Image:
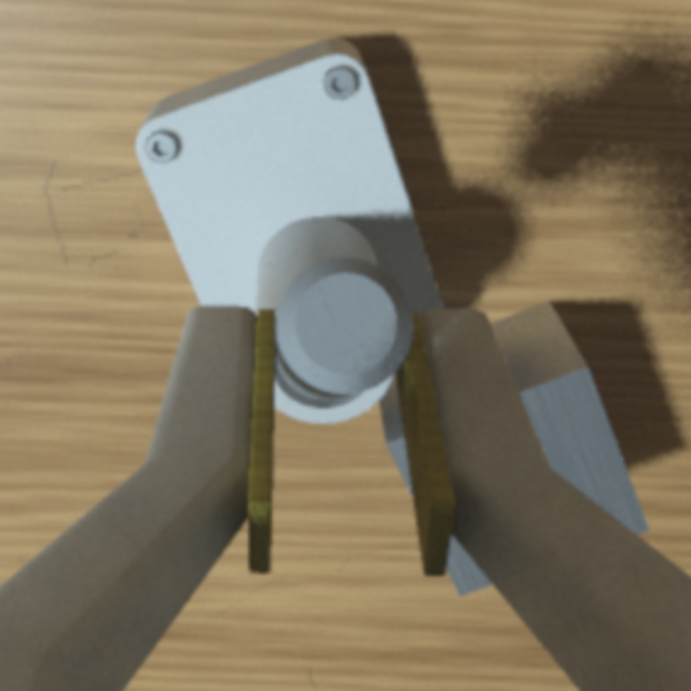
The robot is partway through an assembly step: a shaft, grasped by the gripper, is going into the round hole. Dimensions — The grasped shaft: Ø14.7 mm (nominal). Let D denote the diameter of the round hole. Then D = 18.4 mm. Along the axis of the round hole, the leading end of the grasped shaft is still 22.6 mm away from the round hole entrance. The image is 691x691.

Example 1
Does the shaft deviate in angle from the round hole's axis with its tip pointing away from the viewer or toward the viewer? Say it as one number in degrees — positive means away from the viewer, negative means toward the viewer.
30

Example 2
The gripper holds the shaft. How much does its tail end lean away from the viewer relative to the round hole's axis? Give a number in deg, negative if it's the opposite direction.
-30

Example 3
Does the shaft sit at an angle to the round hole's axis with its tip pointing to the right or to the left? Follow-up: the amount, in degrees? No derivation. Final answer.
3° left

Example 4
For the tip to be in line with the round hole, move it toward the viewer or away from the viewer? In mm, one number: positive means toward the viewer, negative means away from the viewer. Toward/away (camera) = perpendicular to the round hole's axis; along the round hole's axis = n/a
-14

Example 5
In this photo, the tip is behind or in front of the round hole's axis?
In front
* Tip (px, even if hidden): (324, 349)
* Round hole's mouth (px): (324, 361)
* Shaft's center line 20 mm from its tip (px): (333, 339)
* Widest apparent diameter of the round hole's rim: 107 px
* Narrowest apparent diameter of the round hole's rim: 95 px
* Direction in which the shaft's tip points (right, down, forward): [0.00, 0.13, 0.99]
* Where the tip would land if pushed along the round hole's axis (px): (319, 288)
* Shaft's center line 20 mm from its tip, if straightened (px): (330, 420)
